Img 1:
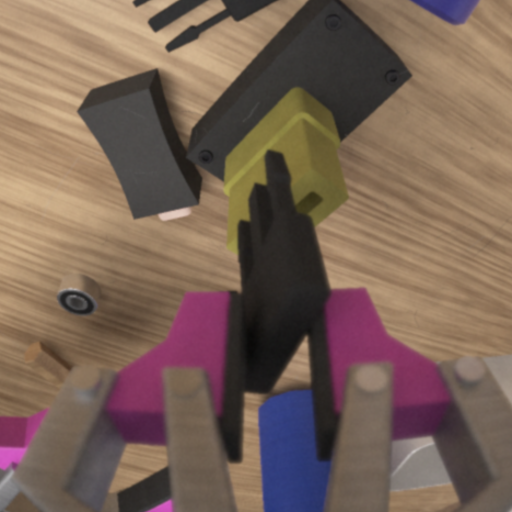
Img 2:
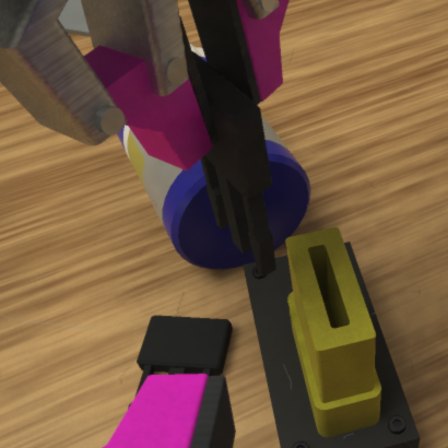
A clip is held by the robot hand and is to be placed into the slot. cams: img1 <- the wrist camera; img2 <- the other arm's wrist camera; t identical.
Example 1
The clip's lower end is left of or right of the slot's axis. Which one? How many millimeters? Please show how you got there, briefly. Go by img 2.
Tip at (245,245), slot at (328,284)
Gap along the axis ≈ 10.6 mm
Pushed straight in, it lands at (251,270)
Its miss has a component of 74.1 px left
Scale that way ≈ 3.76 px/mm
Offset = 74.1 / 3.76 = 19.7 mm
So: left, 19.7 mm
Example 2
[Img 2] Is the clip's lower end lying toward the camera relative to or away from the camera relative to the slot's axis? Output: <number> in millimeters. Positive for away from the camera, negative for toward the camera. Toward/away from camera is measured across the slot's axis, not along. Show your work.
Img 2: tip at (245,245), slot at (328,284)
Img 1: tip at (259,191), slot at (285,223)
Let g be the gap along the axis, d the offset away from img 2's camera, and s the offset to the right in img 2
s ≈ -19.7 mm
In img 2 it looks 11.4 mm out along the axis: 0.59 g + 0.8 d + 0.08 s = 11.4
In img 1 it looks -8.4 mm out along the axis: 0.66 g - 0.47 d + 0.58 s = -8.4
Solving: g = 10.6 mm, d = 8.4 mm
So: 8.4
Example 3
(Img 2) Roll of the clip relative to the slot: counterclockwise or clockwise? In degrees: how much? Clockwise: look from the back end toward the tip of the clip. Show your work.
Across its tip, its midline runs from (238,249) to (252,242)
Matched to the slot, that would run from (237,247) to (253,244)
So it's rolled about 21° counterclockwise
So: counterclockwise, 21°
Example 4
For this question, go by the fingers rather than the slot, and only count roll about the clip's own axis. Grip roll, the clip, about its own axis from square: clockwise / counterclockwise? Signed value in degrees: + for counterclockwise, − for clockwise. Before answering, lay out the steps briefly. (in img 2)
Across its tip, its midline runs from (238,249) to (252,242)
Square in the fingers, that would run from (240,250) to (250,240)
So it's rolled about 21° clockwise
So: -21
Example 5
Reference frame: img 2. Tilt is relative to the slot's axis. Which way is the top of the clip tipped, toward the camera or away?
away
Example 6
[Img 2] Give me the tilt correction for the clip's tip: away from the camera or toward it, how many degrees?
Away from the camera, 5°
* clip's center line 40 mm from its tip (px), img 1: (275,314)
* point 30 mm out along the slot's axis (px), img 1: (292,304)
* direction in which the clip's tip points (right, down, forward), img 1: [-0.09, -0.56, 0.82]
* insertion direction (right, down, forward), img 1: [-0.03, -0.61, 0.79]
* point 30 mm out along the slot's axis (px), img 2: (322,206)
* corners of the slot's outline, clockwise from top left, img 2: (307,247), (324,244), (350,324), (331,329)
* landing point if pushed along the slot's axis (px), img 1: (258,167)
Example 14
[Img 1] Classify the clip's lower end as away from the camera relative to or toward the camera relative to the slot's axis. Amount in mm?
toward, 20.3 mm
